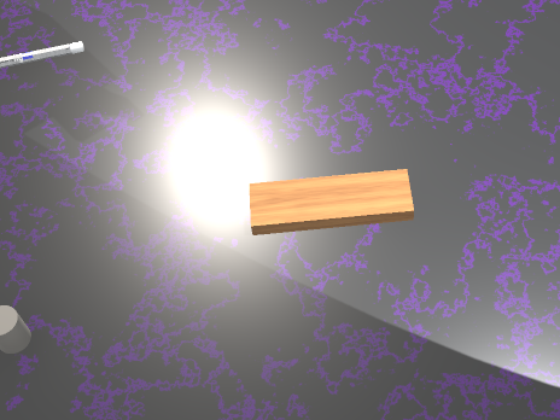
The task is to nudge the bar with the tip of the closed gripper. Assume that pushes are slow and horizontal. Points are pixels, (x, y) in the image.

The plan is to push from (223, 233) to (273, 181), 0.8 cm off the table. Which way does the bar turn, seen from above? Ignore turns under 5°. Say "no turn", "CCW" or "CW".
CW
